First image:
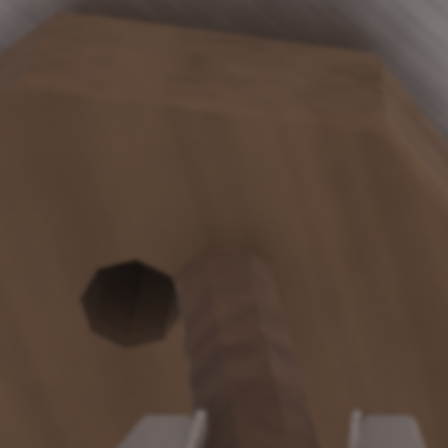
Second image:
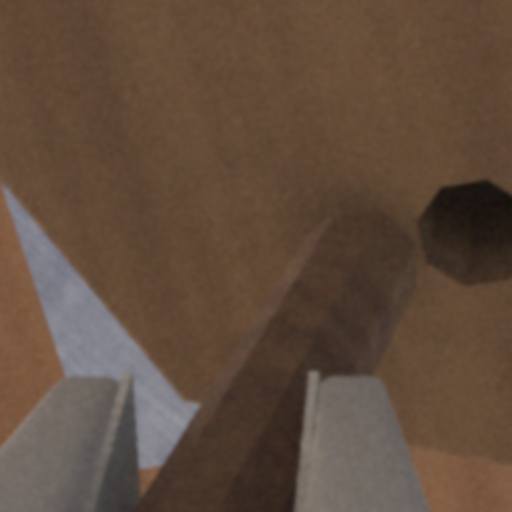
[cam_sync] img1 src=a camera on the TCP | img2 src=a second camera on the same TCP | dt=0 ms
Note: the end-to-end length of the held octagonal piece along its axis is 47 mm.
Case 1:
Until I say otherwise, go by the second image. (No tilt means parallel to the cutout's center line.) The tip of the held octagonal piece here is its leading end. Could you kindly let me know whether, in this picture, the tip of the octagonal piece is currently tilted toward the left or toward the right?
The tip is tilted toward the right.

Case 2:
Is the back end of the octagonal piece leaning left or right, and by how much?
Left, 8°

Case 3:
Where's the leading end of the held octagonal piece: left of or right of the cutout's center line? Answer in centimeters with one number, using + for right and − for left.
-0.86

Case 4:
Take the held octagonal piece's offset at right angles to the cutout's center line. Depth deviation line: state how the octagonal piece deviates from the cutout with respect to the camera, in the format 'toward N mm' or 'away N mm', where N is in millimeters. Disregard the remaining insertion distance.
away 3.5 mm
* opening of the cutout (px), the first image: (131, 304)
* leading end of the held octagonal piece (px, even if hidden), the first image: (223, 284)
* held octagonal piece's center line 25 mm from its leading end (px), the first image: (252, 424)
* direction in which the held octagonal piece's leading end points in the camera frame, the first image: [-0.23, -0.35, 0.91]
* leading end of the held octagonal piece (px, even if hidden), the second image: (364, 255)
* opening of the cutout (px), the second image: (476, 233)
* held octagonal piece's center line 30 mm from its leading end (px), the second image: (248, 465)
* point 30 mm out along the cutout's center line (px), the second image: (448, 447)
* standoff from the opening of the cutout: 0.07 cm
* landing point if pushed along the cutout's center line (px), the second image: (365, 251)
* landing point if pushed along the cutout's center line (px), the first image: (224, 281)

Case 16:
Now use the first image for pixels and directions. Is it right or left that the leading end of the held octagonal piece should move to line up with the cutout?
left

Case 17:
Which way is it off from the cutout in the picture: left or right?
Right
